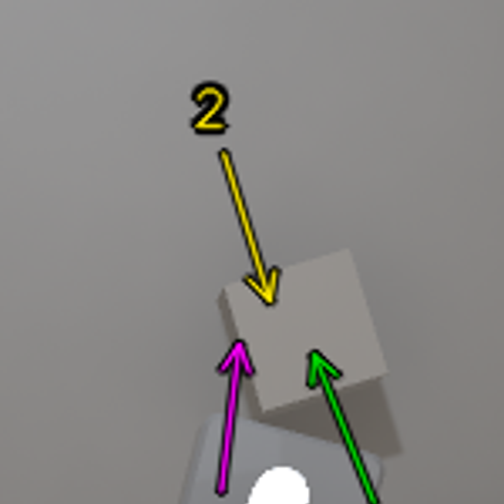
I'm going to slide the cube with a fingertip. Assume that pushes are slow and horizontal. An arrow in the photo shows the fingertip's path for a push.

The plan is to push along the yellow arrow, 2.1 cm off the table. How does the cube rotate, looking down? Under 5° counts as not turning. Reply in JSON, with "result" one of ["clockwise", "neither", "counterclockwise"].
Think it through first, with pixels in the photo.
The push goes from (223, 153) to (269, 300).
In the photo, it goes mostly down.
The center of mass is at (300, 336).
The push's line passes left of the center of mass.
Pushing down, left of the center of mass, turns it counterclockwise.
Answer: {"result": "counterclockwise"}
